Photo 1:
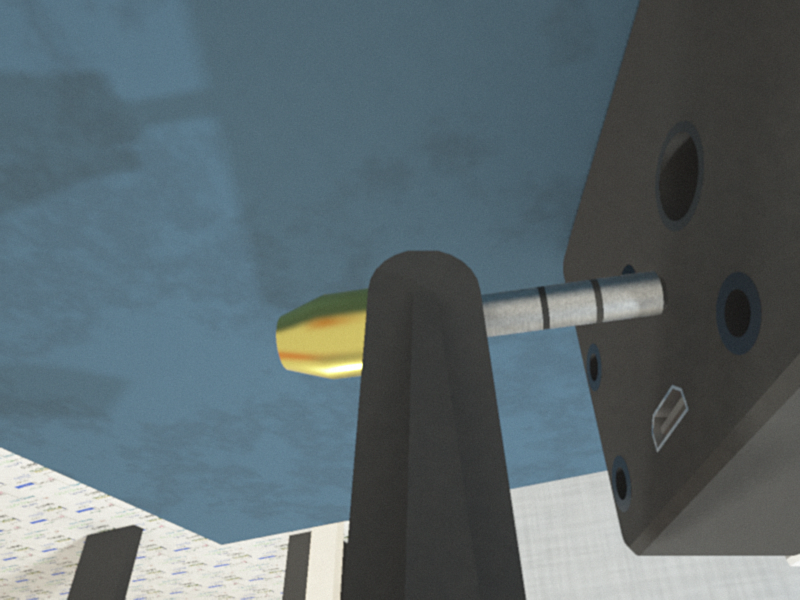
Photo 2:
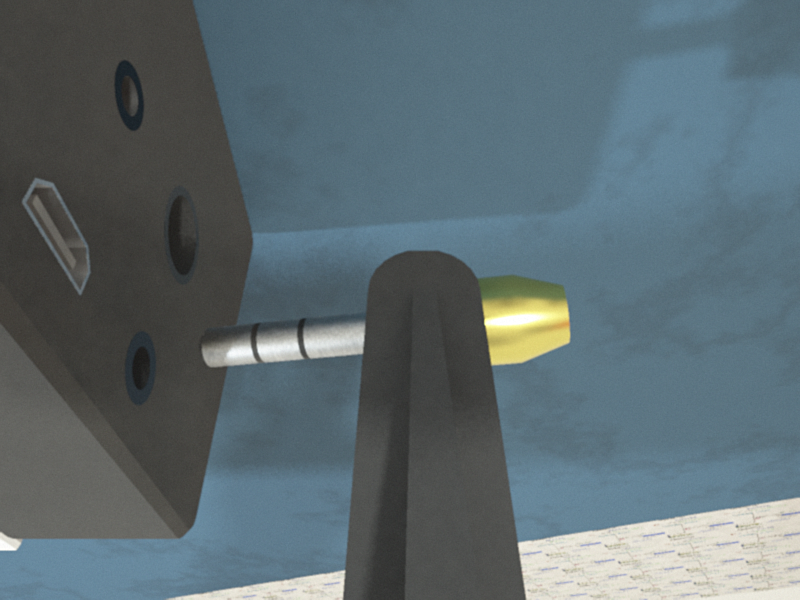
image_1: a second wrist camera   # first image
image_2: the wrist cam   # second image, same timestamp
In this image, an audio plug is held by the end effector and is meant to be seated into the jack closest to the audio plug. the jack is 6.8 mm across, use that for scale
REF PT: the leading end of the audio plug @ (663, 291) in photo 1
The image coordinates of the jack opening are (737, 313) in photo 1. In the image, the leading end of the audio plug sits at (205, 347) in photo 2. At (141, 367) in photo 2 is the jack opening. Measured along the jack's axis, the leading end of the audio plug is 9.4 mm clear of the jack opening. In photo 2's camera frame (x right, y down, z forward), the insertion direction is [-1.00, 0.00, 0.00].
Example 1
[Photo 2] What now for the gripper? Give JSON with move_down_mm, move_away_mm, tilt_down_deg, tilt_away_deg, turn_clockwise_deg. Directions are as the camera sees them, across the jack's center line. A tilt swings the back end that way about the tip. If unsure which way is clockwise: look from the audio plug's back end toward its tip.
{"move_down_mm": 3.2, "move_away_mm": -2.2, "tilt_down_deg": 5, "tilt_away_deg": 10, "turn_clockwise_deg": 0}
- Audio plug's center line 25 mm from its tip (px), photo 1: (488, 315)
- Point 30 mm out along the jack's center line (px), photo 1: (522, 313)
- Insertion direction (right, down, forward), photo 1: [1.00, 0.00, 0.00]
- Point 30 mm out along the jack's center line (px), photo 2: (332, 367)
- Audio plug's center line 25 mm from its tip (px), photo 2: (356, 333)
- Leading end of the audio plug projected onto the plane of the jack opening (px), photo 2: (147, 347)
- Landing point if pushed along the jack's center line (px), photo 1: (728, 291)
